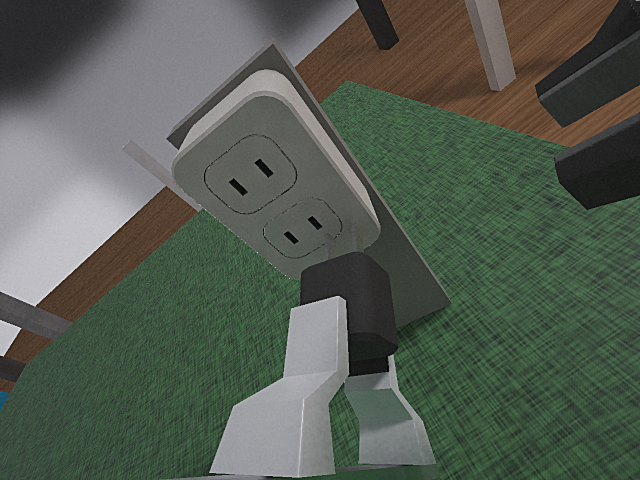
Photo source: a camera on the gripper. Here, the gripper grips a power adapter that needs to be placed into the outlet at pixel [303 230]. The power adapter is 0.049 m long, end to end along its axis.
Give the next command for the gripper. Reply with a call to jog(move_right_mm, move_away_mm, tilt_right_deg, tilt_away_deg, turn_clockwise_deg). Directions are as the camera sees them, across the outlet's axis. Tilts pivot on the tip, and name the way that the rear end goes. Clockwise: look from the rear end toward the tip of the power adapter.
jog(-16.5, 1.2, 7, -15, 0)
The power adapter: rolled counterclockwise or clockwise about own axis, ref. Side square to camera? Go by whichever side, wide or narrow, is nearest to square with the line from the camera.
counterclockwise
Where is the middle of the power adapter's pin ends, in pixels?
[343, 231]
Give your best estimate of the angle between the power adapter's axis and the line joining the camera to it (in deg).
55°
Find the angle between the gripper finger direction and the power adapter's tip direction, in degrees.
0°
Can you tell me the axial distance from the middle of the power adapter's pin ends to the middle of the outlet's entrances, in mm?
6.1 mm
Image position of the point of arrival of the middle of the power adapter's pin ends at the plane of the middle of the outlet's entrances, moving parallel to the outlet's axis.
[340, 222]
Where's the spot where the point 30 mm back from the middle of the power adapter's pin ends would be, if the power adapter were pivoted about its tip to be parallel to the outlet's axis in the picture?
[356, 286]
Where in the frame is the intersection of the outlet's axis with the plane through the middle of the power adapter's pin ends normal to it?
[303, 239]
